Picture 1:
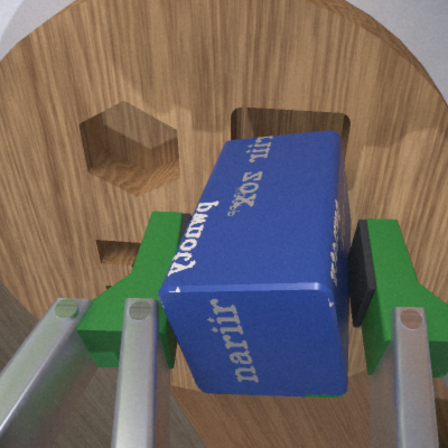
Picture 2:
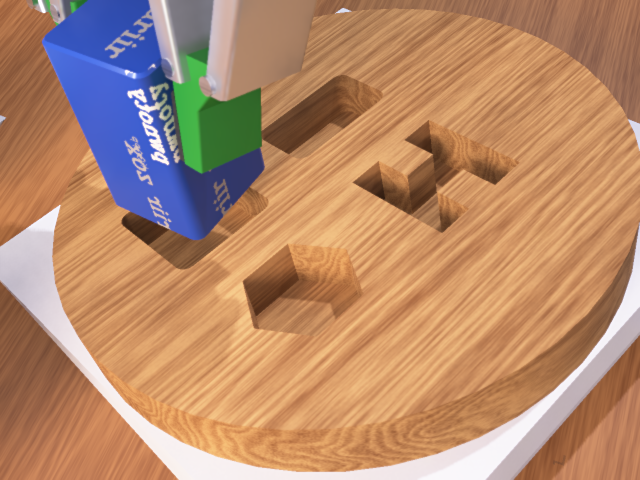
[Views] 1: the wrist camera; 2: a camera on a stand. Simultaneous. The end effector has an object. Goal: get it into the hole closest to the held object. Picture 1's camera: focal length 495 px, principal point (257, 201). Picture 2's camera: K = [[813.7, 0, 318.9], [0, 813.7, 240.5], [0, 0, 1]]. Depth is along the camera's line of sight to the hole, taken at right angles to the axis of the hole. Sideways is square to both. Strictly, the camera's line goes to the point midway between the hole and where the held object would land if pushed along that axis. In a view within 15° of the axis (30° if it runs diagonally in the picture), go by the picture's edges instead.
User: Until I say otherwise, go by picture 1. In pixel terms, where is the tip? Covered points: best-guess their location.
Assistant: (288, 184)
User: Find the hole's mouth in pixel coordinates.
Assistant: (287, 161)
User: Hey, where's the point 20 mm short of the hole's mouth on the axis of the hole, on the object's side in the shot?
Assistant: (285, 198)
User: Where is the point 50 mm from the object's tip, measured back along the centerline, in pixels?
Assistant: (263, 308)
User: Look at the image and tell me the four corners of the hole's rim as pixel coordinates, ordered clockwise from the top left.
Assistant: (230, 106), (352, 113), (337, 210), (230, 203)
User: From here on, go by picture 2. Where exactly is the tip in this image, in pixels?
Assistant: (190, 185)
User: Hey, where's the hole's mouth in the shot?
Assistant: (194, 211)
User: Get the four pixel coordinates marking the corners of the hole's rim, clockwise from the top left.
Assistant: (116, 220), (203, 157), (273, 202), (183, 273)
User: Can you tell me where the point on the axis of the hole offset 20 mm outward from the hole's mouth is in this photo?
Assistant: (174, 164)
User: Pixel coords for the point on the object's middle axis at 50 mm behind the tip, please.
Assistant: (145, 53)
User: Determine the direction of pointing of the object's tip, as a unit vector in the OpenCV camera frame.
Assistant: [0.11, 0.63, 0.77]
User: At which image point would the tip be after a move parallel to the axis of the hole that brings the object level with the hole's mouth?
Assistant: (199, 205)
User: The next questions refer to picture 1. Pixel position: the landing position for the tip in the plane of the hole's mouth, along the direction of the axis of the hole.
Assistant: (289, 169)
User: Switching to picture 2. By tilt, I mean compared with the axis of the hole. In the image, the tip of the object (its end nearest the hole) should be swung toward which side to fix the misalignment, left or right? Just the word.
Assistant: right
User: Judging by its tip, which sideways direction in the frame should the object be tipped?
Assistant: Right
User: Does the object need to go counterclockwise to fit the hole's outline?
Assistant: No
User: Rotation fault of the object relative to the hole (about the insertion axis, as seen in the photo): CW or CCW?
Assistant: CCW
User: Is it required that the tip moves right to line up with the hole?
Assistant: no
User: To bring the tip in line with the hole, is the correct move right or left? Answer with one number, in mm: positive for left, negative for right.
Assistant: 2
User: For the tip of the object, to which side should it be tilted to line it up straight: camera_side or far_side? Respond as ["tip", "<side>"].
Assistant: ["tip", "camera_side"]
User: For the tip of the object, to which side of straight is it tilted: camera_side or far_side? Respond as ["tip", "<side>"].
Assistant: ["tip", "far_side"]
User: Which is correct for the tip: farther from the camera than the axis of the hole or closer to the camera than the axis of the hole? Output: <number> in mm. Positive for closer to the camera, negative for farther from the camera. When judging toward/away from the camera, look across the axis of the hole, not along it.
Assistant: -2
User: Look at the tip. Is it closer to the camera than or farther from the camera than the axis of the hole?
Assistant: farther
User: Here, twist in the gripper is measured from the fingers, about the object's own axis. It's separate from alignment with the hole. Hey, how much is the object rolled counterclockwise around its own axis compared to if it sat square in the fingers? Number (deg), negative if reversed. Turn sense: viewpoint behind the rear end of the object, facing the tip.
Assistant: 13
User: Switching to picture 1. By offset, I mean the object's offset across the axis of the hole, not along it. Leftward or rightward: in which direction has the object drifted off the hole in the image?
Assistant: Rightward
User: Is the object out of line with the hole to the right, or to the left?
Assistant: right
